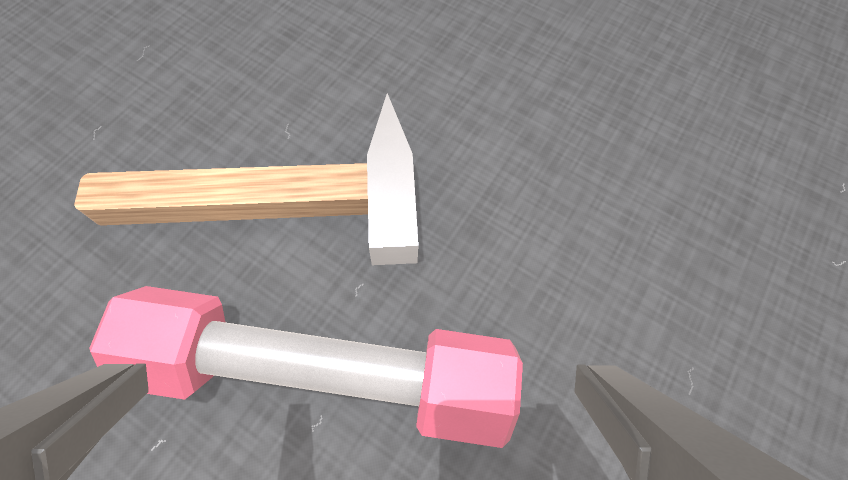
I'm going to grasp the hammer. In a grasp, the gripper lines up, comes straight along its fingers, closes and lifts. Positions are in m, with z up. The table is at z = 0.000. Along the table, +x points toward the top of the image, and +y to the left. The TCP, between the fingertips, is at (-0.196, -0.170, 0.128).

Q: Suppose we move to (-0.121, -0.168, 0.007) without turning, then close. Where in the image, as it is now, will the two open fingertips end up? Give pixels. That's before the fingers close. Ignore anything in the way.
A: (284, 263) and (481, 265)

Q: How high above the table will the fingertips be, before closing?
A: 0.007 m

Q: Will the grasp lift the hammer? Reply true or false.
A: false
